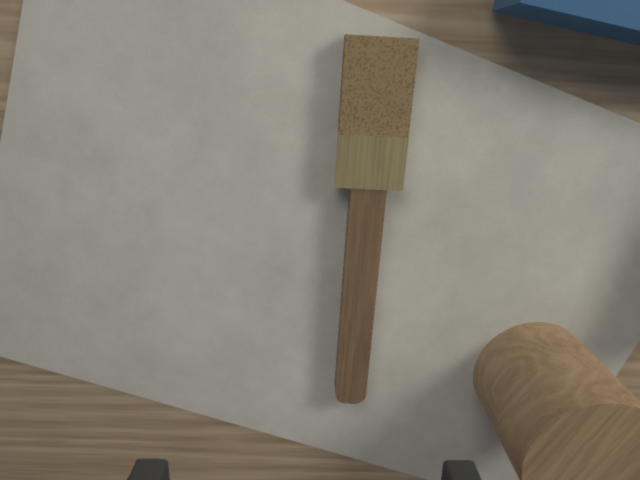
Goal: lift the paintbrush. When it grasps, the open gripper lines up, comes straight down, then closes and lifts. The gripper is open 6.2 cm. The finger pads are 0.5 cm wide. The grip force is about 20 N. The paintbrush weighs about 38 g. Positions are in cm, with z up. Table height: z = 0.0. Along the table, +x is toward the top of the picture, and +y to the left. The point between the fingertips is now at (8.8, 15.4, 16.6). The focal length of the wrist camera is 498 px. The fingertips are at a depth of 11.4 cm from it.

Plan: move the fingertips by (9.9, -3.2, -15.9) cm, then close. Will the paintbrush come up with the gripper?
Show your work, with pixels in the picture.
Open fingertips: (309, 39) and (442, 42)
Their height above the table: 0.7 cm
Way in: clear.
The fingers overlap it by 0.5 cm from their tips.
Width at the pads: 3.3 cm
Once gripped, the pads press on it head-on.
Weight: about 38 g
Center of mass: (365, 212), 8.3 cm horizontally from the middle of where it's gripped
The pads can hold that.
Answer: Yes

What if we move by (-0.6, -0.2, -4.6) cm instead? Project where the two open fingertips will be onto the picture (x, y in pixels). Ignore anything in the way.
(218, 375) and (411, 377)

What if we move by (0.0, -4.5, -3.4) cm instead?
(354, 380) and (563, 382)
